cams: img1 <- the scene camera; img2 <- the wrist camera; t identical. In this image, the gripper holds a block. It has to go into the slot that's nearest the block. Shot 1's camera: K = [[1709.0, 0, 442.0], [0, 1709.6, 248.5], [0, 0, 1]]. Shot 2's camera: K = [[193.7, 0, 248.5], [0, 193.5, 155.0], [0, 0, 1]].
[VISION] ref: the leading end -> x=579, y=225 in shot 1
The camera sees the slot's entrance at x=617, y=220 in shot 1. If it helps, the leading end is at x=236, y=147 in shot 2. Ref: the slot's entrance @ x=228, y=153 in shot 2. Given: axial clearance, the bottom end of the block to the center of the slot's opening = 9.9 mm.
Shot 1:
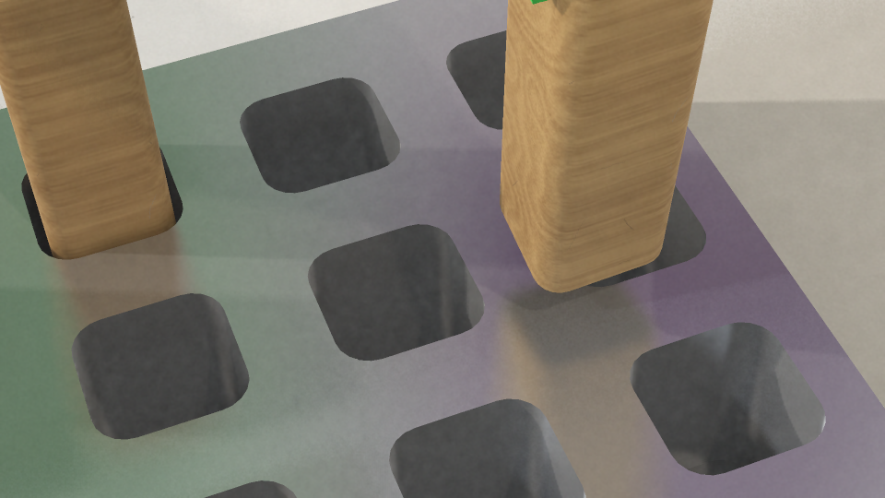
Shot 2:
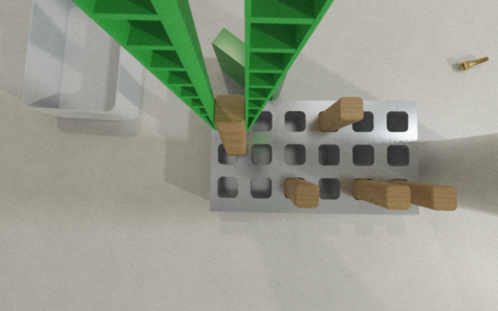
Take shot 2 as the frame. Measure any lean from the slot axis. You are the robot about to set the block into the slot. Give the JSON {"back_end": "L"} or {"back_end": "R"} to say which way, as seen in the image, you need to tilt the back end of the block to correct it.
{"back_end": "L"}
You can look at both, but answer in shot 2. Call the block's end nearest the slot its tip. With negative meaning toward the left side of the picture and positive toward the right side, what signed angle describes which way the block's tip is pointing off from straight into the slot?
-3°
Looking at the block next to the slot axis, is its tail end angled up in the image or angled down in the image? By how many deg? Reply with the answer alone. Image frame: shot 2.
Up, 12°
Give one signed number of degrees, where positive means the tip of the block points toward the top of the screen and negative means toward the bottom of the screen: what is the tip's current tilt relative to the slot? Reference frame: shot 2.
-12
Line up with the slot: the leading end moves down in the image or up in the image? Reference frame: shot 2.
Down
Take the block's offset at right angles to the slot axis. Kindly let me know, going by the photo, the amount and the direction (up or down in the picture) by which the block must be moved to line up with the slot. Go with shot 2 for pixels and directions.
Down, 7 mm
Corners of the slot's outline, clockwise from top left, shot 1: x=519, y=192, x=652, y=151, x=718, y=250, x=579, y=295
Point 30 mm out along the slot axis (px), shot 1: x=625, y=76
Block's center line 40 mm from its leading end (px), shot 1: x=599, y=62
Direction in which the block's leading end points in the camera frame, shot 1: [0.01, 0.50, 0.86]
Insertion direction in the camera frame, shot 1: [0.04, 0.67, 0.74]
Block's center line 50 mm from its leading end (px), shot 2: x=233, y=129
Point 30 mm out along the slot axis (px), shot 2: x=223, y=152
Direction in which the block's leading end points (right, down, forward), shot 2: [-0.02, 0.24, 0.97]
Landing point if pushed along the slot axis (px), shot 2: x=237, y=147
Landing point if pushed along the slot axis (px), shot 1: x=578, y=270
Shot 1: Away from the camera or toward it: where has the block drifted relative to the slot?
Toward it
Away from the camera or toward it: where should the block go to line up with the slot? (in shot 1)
Away from it
